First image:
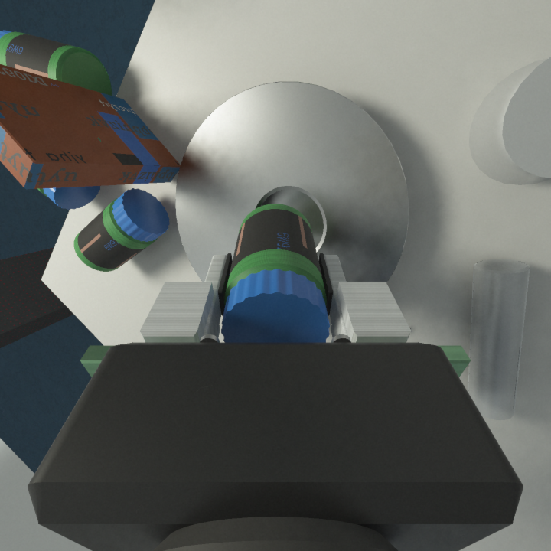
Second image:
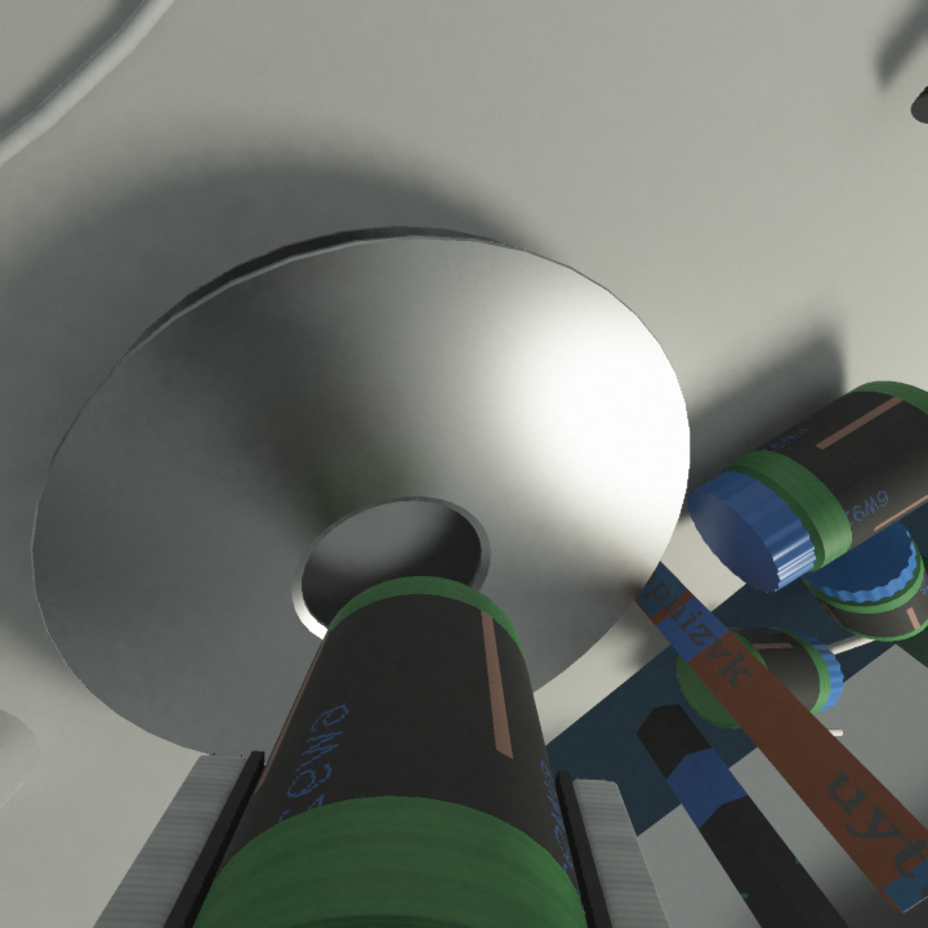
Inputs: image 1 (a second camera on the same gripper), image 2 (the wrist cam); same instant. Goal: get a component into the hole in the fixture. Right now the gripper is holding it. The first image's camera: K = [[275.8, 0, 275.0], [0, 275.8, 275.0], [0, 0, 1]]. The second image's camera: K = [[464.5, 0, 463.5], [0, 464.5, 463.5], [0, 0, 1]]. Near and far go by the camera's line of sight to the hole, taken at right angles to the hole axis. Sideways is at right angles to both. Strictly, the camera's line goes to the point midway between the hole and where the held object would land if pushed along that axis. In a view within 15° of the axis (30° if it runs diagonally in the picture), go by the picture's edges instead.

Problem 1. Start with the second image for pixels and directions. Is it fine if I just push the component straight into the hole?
Not yet. Tilt the component's rear end 14° right and 21° farther from the camera, pivoting on its leading end. Then slide it straight in.
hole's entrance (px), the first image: (288, 226)
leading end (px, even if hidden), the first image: (275, 236)
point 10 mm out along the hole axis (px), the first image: (282, 229)
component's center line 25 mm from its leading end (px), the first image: (275, 263)
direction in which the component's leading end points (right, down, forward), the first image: [0.00, -0.60, 0.80]
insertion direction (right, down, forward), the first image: [0.34, -0.33, 0.88]
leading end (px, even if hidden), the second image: (422, 662)
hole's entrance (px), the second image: (398, 579)
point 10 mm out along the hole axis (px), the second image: (408, 611)
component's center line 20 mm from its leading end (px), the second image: (414, 748)
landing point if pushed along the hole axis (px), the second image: (396, 575)
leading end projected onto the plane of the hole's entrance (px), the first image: (288, 228)
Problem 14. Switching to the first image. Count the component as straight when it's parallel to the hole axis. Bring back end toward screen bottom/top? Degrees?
Toward screen top, 24°
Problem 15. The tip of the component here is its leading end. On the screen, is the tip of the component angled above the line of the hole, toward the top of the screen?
Yes
